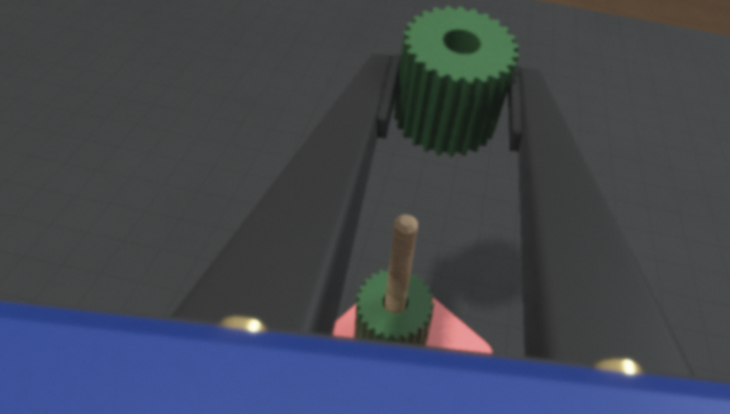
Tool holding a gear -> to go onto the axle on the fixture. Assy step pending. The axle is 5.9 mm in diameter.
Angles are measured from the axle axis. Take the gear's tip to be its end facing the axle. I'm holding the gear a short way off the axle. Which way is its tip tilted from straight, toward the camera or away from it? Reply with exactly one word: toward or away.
away

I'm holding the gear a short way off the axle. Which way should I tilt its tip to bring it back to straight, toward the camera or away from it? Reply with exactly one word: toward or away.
toward

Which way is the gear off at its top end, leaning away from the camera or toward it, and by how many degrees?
Toward the camera, 6°

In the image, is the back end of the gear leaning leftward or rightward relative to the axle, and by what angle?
Rightward, 2°

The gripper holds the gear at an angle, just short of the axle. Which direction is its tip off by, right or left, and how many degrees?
Left, 2 degrees

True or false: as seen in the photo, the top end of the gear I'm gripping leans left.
False

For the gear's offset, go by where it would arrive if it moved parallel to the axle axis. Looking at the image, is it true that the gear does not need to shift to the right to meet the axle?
Yes

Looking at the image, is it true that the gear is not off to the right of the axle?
No

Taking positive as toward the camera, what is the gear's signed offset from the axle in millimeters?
-3 mm
